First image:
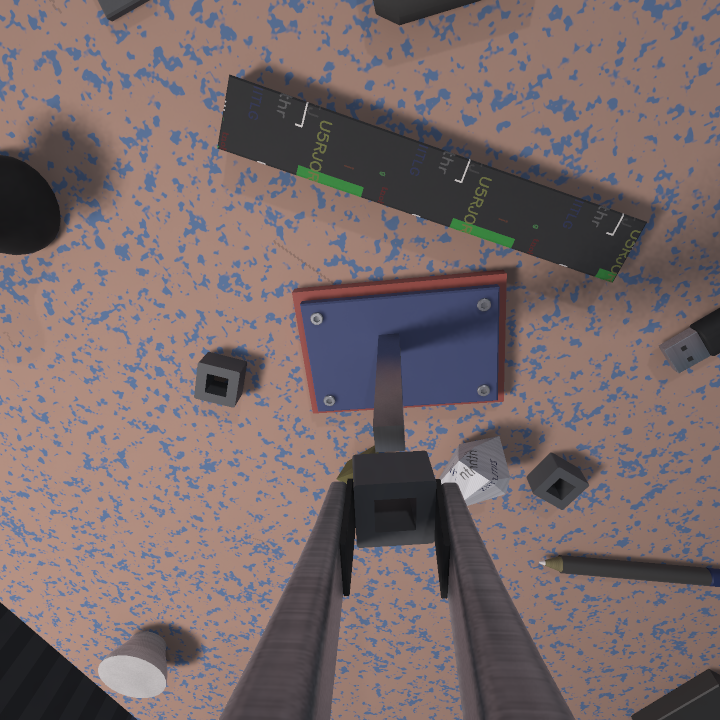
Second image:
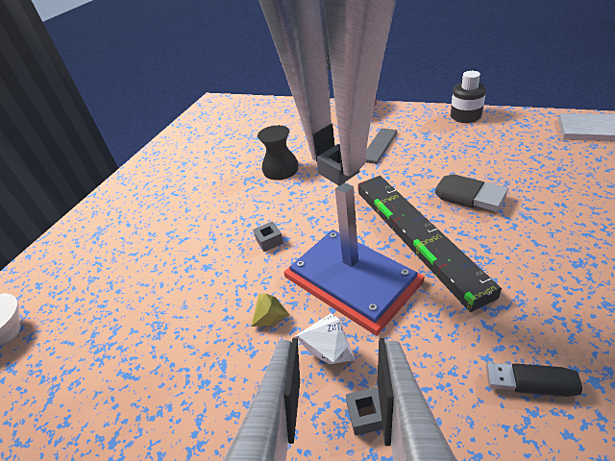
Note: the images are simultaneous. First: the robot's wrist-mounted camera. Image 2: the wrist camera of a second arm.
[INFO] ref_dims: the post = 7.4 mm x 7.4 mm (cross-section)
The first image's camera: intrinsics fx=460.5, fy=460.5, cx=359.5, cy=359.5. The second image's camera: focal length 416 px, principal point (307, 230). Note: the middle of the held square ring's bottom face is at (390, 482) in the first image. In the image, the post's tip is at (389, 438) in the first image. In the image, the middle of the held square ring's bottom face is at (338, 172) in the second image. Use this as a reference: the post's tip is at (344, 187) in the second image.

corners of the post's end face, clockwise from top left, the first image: (372, 427), (403, 425), (405, 450), (375, 452)
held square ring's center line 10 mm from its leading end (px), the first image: (395, 513)
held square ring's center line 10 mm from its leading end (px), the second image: (338, 157)
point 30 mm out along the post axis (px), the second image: (340, 140)
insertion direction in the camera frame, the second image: [0.13, 0.73, 0.67]
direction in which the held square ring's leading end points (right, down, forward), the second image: [0.05, 0.69, 0.72]
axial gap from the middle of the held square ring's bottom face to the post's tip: 12.1 mm
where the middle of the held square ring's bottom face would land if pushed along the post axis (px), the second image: (340, 190)
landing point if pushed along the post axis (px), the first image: (390, 450)
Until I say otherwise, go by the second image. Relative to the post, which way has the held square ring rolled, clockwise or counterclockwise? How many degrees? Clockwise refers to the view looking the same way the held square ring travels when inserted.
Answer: 3.9 degrees clockwise
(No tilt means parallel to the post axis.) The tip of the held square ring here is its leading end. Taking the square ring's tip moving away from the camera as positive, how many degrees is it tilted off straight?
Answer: 3.7°
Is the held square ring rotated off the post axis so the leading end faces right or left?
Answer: left
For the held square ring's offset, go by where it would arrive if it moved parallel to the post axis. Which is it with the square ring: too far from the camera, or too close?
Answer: Too close to the camera, 2.4 mm.
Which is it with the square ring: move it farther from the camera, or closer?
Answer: Move it farther from the camera, 2.4 mm.
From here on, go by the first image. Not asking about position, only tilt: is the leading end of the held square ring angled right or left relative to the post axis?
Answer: left
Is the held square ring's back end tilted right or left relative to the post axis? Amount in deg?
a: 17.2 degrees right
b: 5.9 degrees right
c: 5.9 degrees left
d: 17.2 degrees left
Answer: b
